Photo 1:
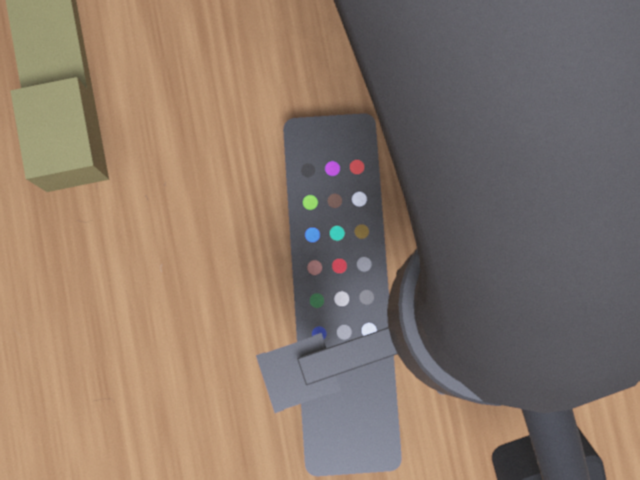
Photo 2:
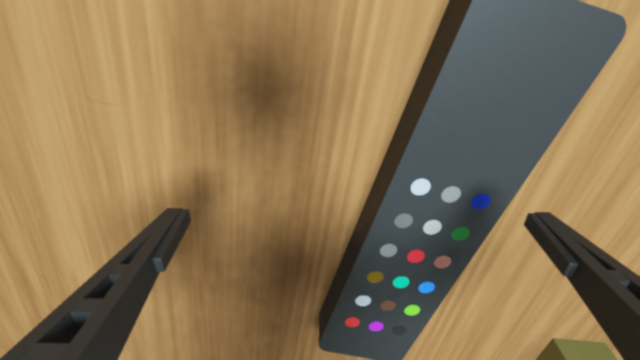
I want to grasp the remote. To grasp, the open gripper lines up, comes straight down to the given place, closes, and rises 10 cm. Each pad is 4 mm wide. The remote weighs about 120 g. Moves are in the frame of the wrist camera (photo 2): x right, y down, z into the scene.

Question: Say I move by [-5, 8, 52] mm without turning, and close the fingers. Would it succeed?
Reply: No

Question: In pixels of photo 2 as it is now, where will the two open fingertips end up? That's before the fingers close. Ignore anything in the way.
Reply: [224, 220] and [442, 222]

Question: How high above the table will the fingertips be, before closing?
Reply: 6 mm

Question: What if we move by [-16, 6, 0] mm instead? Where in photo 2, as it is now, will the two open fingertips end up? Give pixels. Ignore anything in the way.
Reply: [133, 234] and [467, 238]

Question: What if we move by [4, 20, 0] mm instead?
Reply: [204, 283] and [538, 287]

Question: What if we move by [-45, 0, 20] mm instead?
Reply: [80, 208] and [358, 211]

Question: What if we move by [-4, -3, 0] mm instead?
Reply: [175, 202] and [509, 205]

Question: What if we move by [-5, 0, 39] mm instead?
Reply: [213, 203] and [453, 206]
